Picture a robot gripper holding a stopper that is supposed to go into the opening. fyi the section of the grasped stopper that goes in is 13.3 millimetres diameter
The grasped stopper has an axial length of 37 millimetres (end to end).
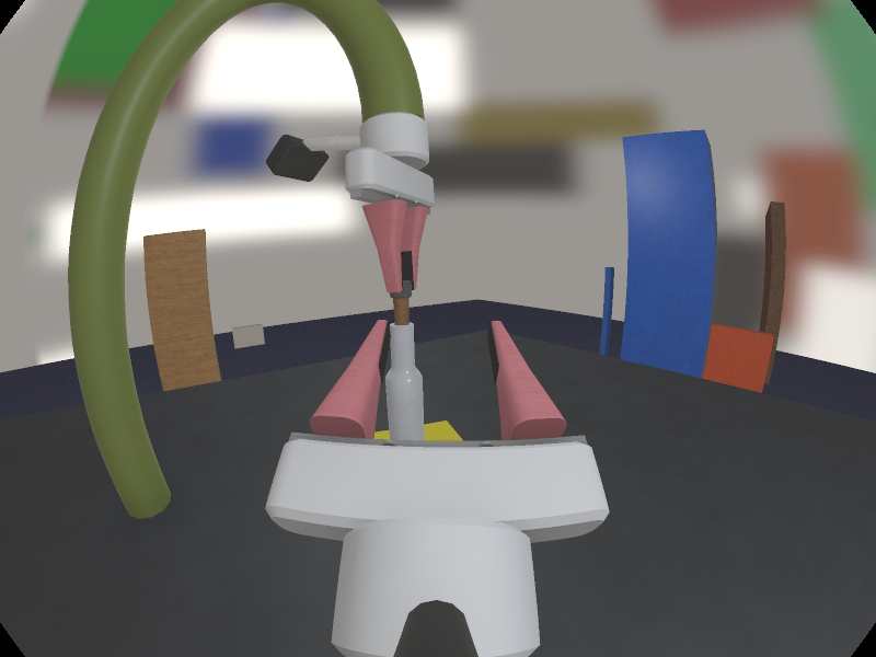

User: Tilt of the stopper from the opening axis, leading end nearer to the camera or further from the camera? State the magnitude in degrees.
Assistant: 0 degrees
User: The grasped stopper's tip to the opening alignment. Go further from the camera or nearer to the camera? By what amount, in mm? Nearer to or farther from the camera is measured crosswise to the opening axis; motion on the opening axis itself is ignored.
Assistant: Unclear from this view: somewhere between 13.0 mm nearer and 8.0 mm further. I'd look again from closer, or from another side.
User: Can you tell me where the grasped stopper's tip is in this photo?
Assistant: (401, 323)
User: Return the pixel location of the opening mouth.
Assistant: (401, 324)
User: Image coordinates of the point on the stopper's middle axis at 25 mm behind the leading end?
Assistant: (400, 295)
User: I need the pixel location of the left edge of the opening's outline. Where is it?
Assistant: (393, 324)
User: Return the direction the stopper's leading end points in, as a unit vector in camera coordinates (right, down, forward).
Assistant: [0.02, 0.98, 0.21]
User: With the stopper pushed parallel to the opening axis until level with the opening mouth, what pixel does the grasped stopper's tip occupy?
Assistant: (401, 324)
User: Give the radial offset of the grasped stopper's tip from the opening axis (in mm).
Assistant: 0.3 mm
